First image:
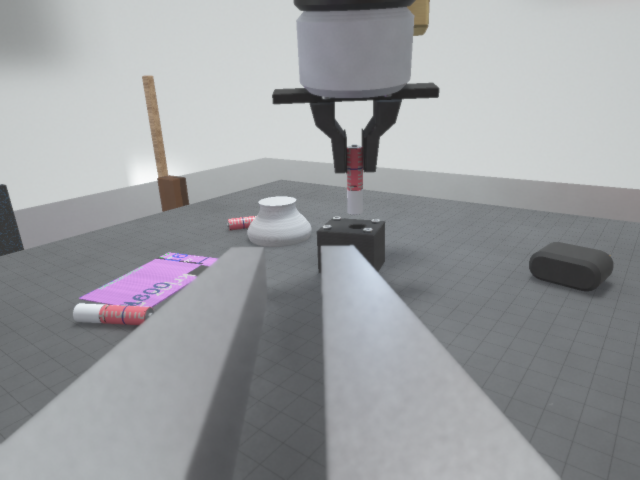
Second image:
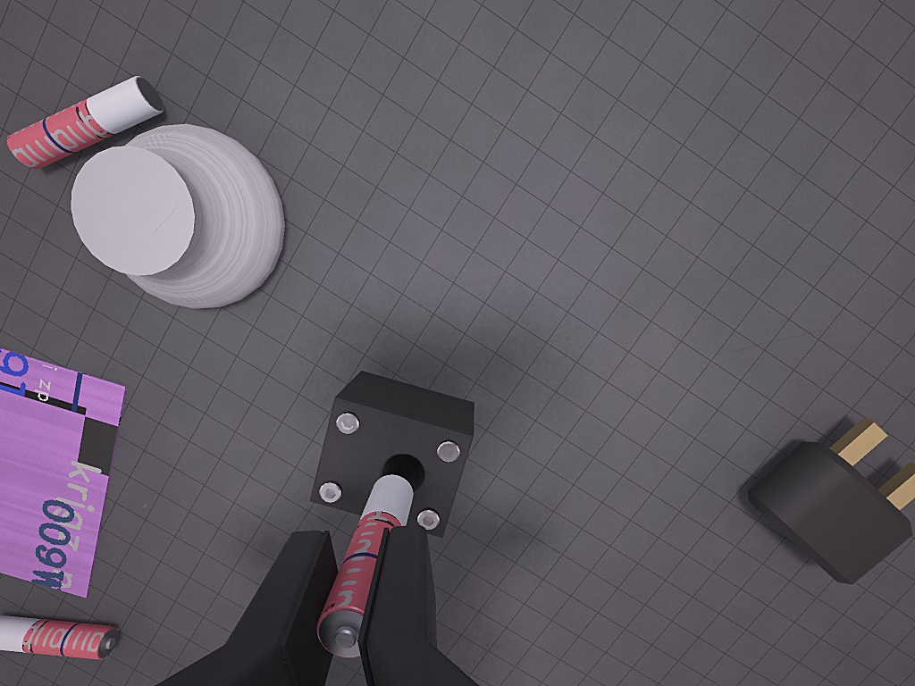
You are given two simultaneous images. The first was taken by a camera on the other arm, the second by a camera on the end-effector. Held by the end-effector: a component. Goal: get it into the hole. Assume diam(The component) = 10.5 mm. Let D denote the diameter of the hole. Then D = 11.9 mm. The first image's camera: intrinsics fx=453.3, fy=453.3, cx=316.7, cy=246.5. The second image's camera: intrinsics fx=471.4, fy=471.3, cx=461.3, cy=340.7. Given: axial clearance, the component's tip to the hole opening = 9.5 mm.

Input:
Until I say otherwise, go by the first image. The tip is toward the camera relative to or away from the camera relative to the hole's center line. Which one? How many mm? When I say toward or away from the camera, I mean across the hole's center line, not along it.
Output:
Toward, 0.2 mm
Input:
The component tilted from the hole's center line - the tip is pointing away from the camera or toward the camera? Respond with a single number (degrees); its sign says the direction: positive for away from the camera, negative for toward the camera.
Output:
2.6
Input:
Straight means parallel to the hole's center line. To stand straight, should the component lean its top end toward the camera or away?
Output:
away
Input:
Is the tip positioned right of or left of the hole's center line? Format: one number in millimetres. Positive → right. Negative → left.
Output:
-1.2
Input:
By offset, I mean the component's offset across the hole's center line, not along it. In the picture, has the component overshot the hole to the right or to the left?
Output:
It has overshot to the left.
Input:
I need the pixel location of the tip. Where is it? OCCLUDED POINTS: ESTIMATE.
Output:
(355, 212)
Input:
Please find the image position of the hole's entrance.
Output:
(357, 226)
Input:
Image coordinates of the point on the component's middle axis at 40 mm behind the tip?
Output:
(354, 153)
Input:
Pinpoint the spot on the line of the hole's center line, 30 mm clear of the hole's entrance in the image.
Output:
(356, 182)
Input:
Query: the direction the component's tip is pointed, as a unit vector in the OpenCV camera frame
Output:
[0.05, 0.92, 0.38]
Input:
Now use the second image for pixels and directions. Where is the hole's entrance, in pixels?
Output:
(403, 474)
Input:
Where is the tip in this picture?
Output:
(393, 492)
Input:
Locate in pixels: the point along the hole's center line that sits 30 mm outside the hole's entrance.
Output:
(381, 539)
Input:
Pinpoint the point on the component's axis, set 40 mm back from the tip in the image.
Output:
(352, 615)
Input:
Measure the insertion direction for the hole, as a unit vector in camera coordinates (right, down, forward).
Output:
[0.03, -0.18, 0.98]
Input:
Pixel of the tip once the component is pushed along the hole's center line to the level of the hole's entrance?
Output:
(399, 475)
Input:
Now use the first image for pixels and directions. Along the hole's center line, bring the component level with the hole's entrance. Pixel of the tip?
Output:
(355, 226)
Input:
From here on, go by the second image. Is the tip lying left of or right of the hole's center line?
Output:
Left
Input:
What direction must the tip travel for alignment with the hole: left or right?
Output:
Right
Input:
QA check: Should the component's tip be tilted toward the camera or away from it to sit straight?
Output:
The tip should be tilted 2.4° away from the camera.
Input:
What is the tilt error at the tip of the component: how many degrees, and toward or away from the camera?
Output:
2.4° toward the camera
